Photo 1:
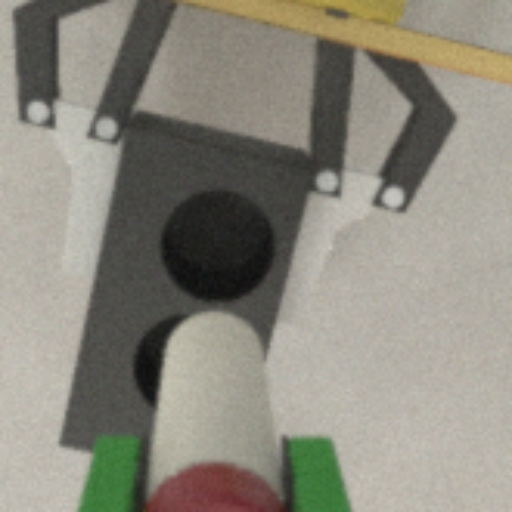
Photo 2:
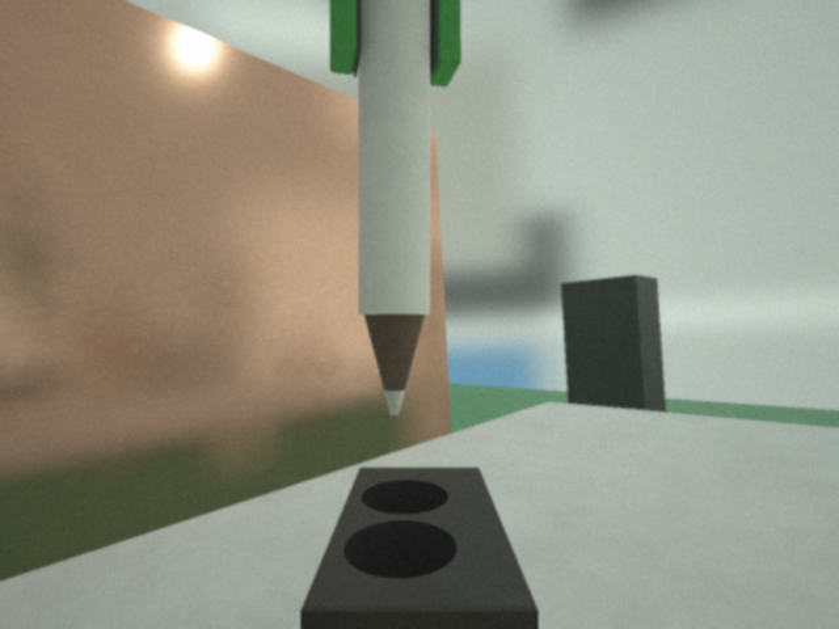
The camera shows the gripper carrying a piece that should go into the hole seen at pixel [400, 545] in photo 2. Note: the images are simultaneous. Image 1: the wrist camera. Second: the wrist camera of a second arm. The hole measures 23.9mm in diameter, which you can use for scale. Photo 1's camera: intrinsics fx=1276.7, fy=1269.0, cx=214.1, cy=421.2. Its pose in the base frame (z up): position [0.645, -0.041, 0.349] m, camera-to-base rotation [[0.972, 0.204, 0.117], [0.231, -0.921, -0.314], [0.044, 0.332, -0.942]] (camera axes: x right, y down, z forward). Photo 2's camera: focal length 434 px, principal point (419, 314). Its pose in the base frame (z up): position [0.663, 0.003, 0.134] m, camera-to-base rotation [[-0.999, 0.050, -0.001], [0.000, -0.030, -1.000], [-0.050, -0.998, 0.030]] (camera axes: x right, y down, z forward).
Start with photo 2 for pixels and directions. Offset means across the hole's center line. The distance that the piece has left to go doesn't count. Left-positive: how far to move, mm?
-1.4 mm
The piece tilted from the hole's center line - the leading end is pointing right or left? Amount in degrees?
right, 0.1°
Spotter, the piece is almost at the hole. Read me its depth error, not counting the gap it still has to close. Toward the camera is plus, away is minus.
-10.9 mm
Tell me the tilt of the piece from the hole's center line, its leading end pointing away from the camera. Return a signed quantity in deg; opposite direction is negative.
0.5
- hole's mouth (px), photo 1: (217, 247)
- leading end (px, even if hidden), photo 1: (214, 327)
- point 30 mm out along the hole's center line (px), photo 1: (217, 276)
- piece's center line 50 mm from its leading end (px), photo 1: (214, 403)
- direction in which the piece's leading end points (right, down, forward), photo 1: [0.00, -0.31, 0.95]
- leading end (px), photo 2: (394, 414)
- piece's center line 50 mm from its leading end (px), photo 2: (394, 204)
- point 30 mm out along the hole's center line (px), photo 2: (400, 403)
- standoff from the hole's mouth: 25.3 mm
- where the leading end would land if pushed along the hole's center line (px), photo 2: (394, 522)
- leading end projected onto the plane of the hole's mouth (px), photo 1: (214, 298)
